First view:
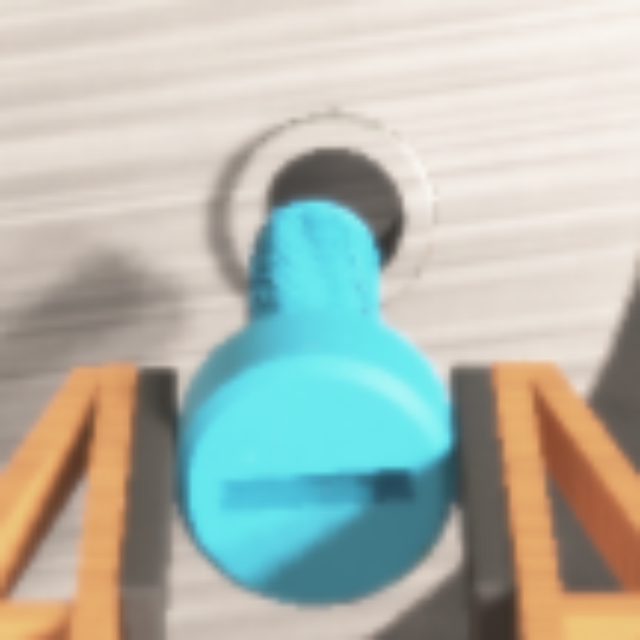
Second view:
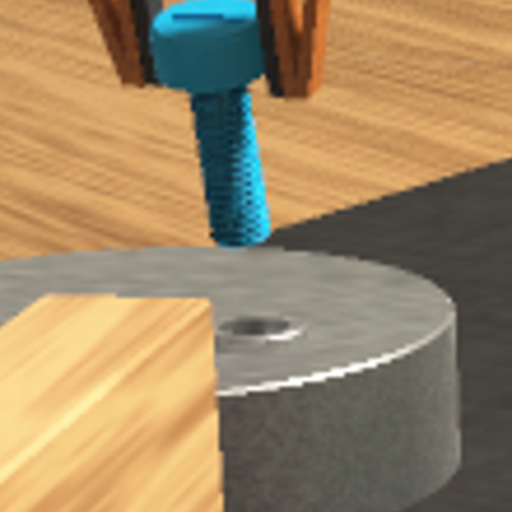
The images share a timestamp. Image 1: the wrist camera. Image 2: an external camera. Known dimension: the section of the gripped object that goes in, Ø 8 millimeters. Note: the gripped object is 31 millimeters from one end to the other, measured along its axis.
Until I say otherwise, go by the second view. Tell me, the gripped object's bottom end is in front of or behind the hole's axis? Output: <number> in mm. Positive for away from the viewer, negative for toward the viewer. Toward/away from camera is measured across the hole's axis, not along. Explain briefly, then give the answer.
Tip at (241, 235), hole at (254, 326)
Gap along the axis ≈ 12.2 mm
Pushed straight in, it lands at (246, 326)
Its miss has a component of 0.2 px toward the viewer
Scale that way ≈ 1.8 px/mm
Offset = 0.2 / 1.8 = 0.1 mm
Answer: -0.1
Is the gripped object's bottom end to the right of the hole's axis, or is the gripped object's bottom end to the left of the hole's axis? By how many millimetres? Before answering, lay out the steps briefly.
Tip at (241, 235), hole at (254, 326)
Gap along the axis ≈ 12.2 mm
Pushed straight in, it lands at (246, 326)
Its miss has a component of 8.4 px to the left
Scale that way ≈ 7.65 px/mm
Offset = 8.4 / 7.65 = 1.1 mm
Answer: left, 1.1 mm
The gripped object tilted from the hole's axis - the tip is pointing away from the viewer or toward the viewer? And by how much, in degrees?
away, 14 degrees
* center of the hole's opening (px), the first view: (332, 219)
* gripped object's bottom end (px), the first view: (312, 258)
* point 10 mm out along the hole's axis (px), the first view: (328, 243)
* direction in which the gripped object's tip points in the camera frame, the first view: [0.05, -0.45, 0.89]
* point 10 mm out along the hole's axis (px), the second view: (250, 251)
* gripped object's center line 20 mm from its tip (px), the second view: (219, 95)
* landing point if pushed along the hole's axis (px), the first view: (317, 229)
